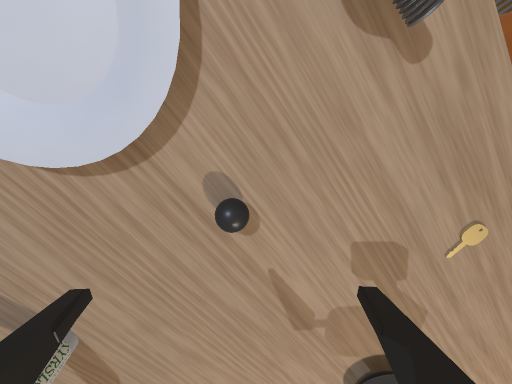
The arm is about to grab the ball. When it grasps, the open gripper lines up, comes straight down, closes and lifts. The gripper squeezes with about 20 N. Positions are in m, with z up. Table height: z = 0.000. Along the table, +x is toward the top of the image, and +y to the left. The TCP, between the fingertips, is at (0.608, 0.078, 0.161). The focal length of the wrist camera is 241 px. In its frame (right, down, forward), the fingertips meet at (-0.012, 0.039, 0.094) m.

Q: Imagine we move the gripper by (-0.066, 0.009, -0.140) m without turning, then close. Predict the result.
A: The fingers miss it, and close on air.

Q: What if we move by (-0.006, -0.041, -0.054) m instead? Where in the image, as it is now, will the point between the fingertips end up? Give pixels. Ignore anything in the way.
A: (302, 229)

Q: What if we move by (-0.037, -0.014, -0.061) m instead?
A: (258, 263)

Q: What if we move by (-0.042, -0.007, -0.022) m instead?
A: (246, 318)

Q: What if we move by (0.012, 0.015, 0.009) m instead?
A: (177, 286)

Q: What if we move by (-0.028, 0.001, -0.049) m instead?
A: (233, 265)
